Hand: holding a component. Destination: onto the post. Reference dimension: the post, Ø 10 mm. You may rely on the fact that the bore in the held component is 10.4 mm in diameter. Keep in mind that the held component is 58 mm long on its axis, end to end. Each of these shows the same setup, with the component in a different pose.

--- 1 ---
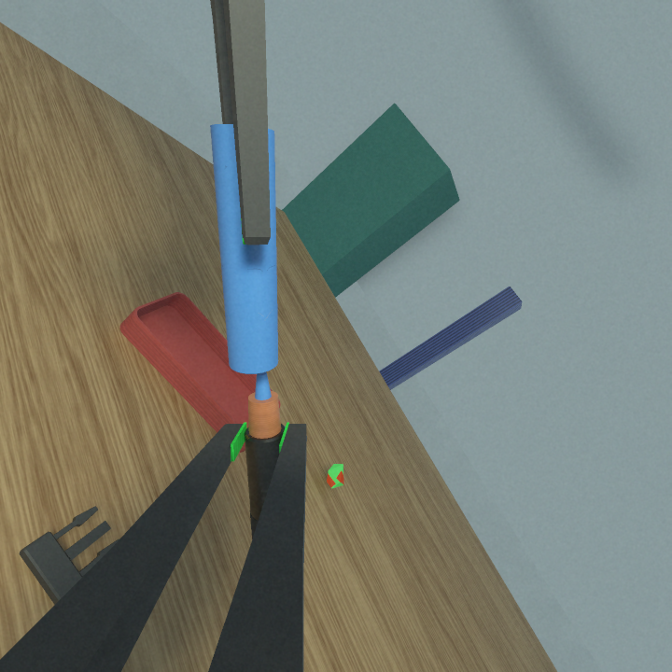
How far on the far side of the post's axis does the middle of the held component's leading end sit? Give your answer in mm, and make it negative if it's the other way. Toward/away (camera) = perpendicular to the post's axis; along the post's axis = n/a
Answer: -4.3
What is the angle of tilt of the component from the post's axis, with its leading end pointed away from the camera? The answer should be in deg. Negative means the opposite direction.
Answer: +8
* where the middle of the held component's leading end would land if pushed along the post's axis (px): (255, 379)

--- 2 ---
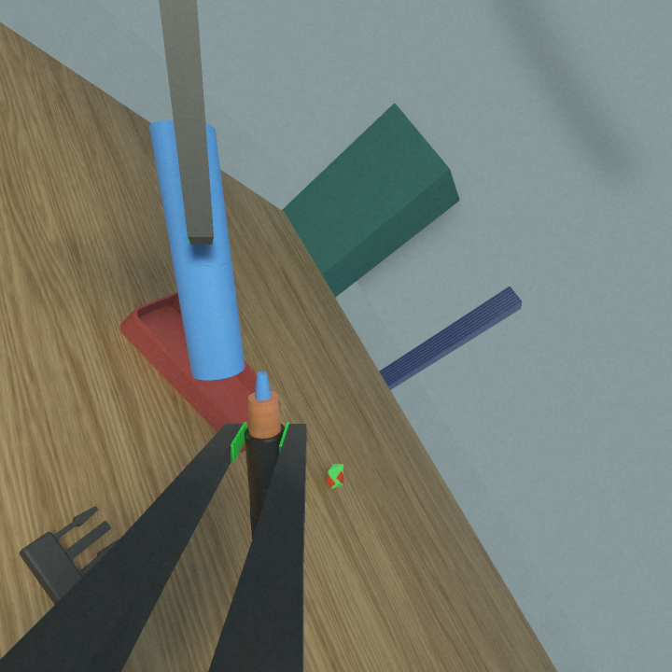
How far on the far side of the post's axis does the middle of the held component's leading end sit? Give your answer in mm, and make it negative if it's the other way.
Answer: -7.3
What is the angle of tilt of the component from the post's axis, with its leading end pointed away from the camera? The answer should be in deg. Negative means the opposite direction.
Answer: 0
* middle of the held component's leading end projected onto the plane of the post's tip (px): (220, 387)

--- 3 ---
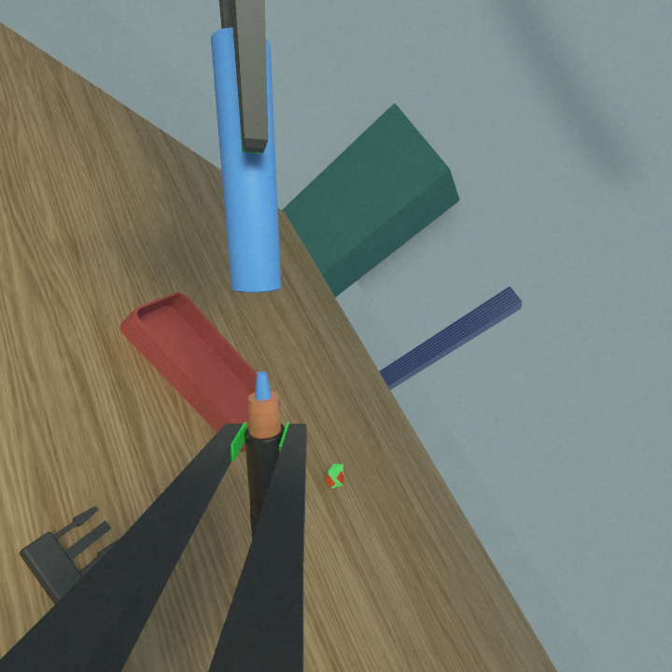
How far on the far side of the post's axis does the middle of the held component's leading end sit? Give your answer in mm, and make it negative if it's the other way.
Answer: 0.0
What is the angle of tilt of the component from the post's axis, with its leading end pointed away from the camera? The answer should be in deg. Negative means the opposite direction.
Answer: 0
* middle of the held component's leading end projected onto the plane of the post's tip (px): (261, 373)

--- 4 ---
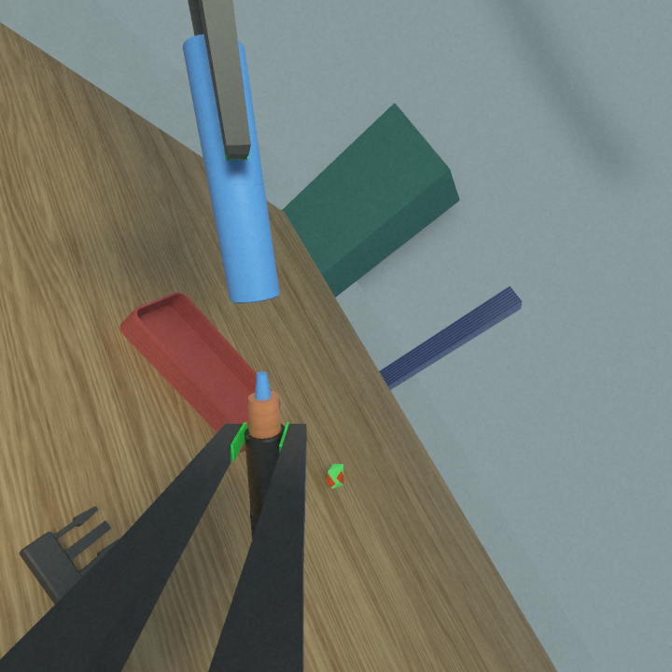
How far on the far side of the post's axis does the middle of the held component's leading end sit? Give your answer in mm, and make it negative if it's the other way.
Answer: -1.7
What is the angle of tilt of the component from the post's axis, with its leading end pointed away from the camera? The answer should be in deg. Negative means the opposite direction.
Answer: 0
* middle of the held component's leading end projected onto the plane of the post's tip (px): (260, 375)

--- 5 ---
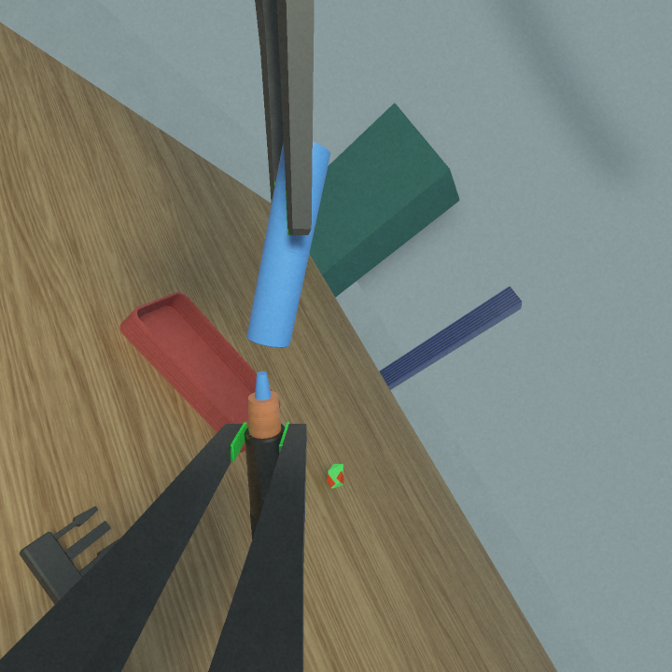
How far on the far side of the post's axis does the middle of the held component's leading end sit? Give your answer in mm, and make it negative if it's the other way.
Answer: +7.4
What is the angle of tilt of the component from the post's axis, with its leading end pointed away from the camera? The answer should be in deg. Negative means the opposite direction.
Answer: -2
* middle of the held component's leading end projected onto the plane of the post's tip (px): (269, 364)

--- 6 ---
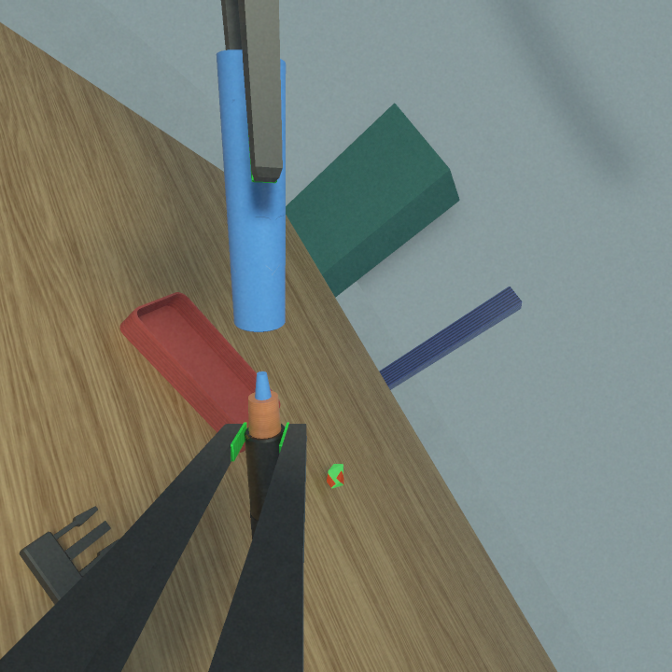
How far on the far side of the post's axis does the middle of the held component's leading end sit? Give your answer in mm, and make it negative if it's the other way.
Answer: -5.3
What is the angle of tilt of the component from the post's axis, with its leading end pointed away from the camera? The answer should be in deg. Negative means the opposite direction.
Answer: +10
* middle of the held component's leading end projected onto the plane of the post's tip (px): (263, 380)

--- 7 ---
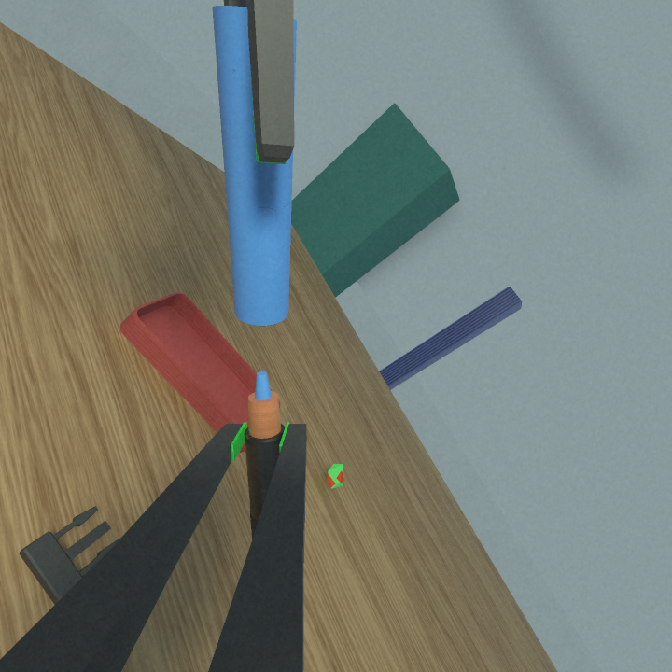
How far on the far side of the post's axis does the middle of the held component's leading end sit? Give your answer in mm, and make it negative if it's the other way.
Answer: -9.6
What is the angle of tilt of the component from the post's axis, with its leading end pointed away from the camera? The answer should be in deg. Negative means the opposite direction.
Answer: +20
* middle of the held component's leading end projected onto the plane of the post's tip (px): (266, 386)

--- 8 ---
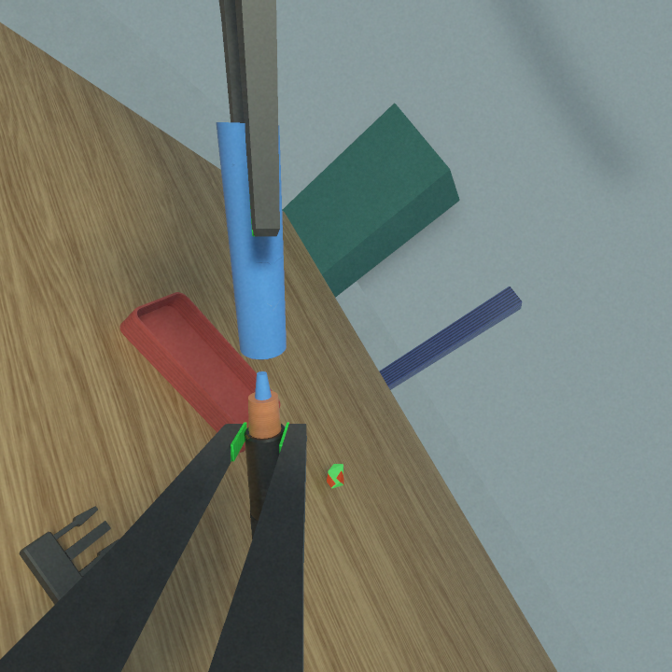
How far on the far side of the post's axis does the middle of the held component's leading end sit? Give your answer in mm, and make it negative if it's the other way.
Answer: +2.1
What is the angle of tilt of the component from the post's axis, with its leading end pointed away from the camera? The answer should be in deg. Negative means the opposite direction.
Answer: +13
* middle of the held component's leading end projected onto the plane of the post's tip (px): (264, 370)
